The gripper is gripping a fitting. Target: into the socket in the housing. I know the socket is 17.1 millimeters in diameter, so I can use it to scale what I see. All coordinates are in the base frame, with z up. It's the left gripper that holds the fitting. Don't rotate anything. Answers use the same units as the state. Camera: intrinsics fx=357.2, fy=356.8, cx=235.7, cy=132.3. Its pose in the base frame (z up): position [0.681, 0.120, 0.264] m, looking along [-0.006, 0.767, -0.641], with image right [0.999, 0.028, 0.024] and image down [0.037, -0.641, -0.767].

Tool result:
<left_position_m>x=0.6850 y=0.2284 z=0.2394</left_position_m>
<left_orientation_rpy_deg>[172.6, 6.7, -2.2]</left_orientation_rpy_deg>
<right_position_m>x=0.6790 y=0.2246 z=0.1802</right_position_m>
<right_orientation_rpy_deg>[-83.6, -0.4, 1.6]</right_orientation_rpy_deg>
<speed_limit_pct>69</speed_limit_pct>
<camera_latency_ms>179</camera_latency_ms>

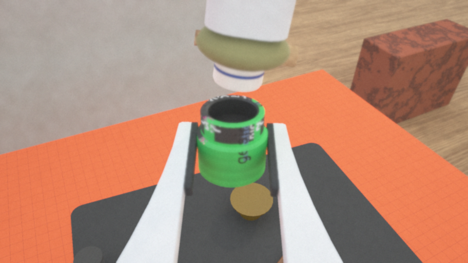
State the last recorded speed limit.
69%
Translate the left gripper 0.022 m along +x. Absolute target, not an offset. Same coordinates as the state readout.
x=0.7070 y=0.2284 z=0.2394
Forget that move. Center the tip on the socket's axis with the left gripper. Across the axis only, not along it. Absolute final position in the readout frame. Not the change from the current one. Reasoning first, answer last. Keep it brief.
Now at x=0.6850 y=0.2284 z=0.2394
Move by x=-0.0014 y=-0.0017 z=0.0002
x: 0.6850 - 0.0014 = 0.6836
y: 0.2284 - 0.0017 = 0.2267
z: 0.2394 + 0.0002 = 0.2396
Final answer: x=0.6836 y=0.2267 z=0.2396
